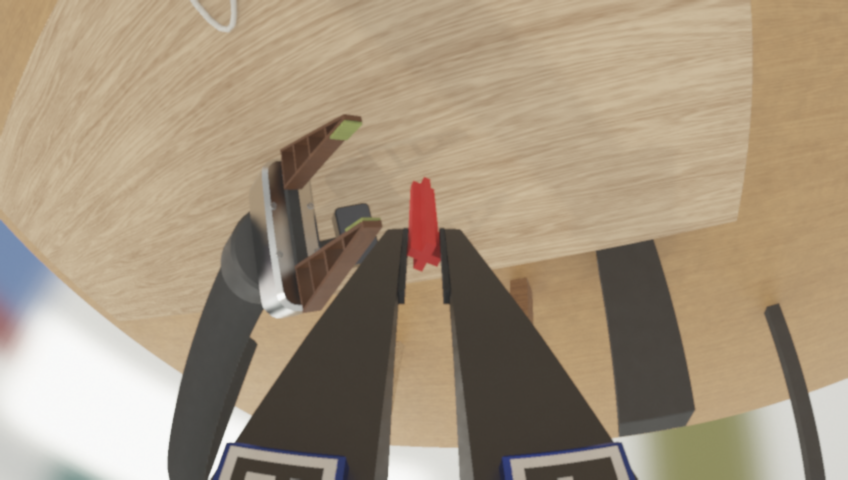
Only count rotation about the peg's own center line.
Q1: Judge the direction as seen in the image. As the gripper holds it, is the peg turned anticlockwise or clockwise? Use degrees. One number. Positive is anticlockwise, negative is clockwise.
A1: -24
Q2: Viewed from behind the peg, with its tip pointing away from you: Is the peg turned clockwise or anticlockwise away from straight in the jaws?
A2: Clockwise
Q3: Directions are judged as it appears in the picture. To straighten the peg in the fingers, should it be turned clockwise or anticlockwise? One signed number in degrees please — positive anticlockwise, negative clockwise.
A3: 24
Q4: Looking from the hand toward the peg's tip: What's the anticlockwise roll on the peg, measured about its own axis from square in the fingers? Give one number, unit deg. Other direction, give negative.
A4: -24
